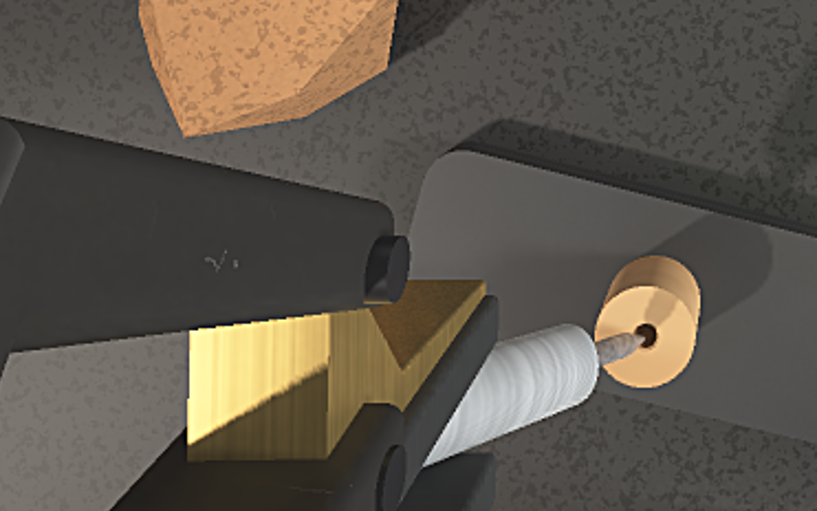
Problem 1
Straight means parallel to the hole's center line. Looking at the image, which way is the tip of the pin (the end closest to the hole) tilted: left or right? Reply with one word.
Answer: right

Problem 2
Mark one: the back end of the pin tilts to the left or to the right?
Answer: left

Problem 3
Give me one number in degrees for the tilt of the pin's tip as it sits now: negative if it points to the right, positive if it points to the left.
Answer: -29°

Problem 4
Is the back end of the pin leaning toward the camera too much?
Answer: Yes

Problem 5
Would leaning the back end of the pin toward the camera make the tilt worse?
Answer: Yes

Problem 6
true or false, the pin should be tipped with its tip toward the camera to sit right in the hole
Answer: true
